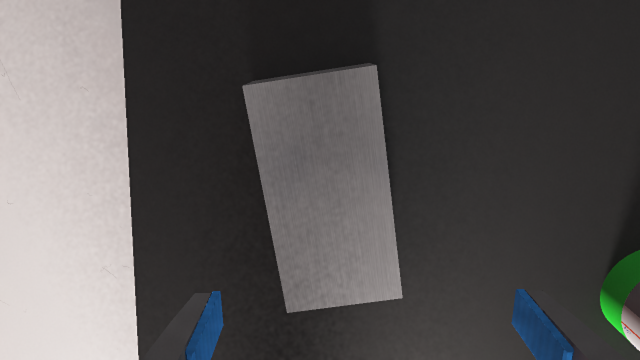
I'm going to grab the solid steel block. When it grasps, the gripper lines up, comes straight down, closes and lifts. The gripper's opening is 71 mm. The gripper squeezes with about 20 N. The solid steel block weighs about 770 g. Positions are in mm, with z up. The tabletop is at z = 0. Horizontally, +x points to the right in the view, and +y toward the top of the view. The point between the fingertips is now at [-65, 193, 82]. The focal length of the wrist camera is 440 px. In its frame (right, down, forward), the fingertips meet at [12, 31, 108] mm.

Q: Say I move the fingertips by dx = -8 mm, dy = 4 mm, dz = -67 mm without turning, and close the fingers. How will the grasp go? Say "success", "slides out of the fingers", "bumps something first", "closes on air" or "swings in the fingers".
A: success

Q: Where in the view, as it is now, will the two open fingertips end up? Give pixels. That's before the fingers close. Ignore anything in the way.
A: [239, 202] and [421, 200]

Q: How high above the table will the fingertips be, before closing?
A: 14 mm

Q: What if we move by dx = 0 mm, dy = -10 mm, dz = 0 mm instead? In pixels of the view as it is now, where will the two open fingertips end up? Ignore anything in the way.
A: [224, 342] and [507, 341]

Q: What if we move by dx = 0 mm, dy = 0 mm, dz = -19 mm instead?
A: [237, 270] and [485, 268]
